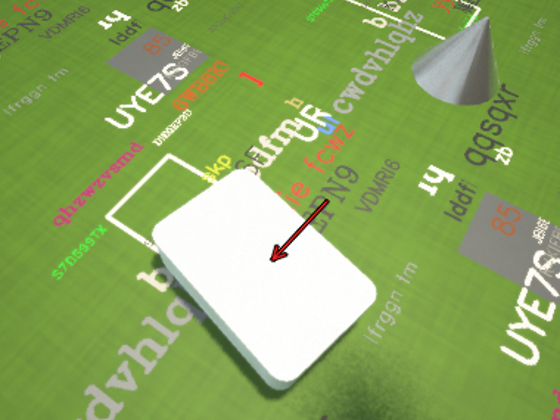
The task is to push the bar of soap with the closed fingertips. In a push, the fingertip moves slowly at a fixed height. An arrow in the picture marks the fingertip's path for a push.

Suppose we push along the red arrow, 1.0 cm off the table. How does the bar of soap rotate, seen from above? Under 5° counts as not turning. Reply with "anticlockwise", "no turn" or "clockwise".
no turn
